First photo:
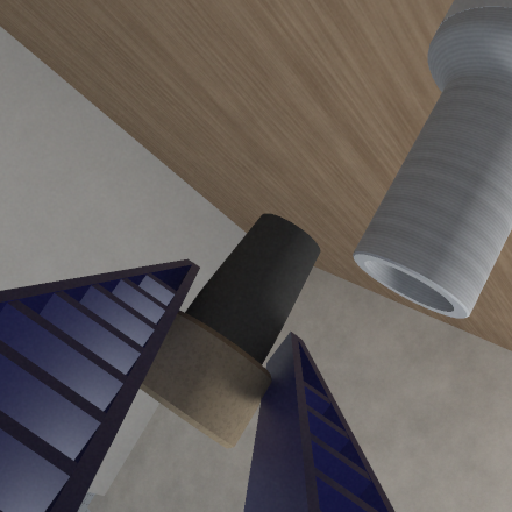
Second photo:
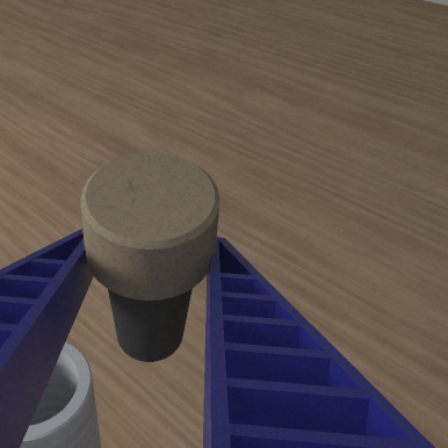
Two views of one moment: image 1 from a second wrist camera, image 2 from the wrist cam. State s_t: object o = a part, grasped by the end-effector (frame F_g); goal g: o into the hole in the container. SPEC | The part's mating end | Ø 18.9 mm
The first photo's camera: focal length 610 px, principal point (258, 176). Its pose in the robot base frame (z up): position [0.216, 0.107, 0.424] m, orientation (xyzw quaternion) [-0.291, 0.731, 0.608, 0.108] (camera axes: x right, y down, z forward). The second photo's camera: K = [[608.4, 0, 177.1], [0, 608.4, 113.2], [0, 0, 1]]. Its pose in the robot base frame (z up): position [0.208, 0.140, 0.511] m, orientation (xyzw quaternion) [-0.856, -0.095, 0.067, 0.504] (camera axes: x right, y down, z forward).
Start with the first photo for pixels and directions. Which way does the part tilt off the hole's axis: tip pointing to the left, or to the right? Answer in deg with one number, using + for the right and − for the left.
2
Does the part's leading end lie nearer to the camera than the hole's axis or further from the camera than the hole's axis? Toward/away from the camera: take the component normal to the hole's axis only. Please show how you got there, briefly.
The first photo: tip at (290, 234), hole at (408, 286)
The second photo: tip at (150, 331), hole at (32, 384)
Let g be the gap along the axis, d the offset away from the first photo's camera, and s the offset to the right in the first photo
s ≈ -26.5 mm
In the first photo it looks 2.2 mm out along the axis: 0.98 g + 0.2 d + 0.02 s = 2.2
In the second photo it looks 3.0 mm out along the axis: 0.63 g + 0.76 d + 0.16 s = 3.0
Solving: g = 1.0 mm, d = 8.7 mm
Answer: further
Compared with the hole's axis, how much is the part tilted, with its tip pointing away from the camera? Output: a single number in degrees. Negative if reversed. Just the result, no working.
7
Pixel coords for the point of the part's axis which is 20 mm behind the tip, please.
(241, 310)
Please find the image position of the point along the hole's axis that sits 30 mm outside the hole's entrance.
(336, 423)
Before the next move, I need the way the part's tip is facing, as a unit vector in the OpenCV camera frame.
[0.54, -0.77, 0.35]
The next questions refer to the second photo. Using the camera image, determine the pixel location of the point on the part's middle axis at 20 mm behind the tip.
(150, 274)
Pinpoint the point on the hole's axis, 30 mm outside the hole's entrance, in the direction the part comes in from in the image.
(11, 280)
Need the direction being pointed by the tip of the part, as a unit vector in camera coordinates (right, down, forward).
[-0.03, 0.81, 0.58]
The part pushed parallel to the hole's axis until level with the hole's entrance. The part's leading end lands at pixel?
(150, 335)
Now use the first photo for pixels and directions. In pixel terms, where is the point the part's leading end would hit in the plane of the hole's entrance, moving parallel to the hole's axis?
(292, 230)
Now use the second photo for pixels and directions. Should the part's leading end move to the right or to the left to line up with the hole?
left
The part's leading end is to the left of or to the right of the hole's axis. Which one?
right
